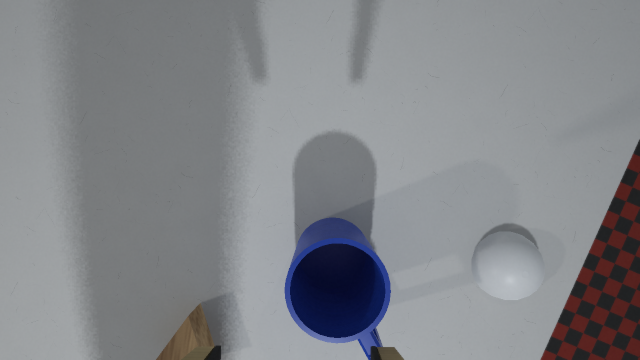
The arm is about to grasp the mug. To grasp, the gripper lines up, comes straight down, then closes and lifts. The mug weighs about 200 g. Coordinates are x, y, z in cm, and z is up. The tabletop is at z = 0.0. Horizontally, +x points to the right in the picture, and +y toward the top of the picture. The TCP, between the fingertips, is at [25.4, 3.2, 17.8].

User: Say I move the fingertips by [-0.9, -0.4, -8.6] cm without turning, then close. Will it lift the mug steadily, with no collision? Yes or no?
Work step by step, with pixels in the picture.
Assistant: Open fingertips: [246, 288] and [337, 288]
Their height above the table: 9.3 cm
Way in: clear.
The fingers overlap it by 0.4 cm from their tips.
Width at the pads: 0.3 cm
Once gripped, the pads press on it head-on.
Weight: about 200 g
Center of mass: [338, 274], 3.6 cm horizontally from the middle of where it's gripped
The pads can hold that.
Answer: Yes

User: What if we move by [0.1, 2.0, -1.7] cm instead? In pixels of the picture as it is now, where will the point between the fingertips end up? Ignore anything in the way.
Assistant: [301, 287]

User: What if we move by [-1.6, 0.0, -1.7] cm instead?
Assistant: [263, 332]

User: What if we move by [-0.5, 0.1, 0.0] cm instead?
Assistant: [283, 350]

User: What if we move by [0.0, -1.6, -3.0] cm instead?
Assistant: [300, 351]
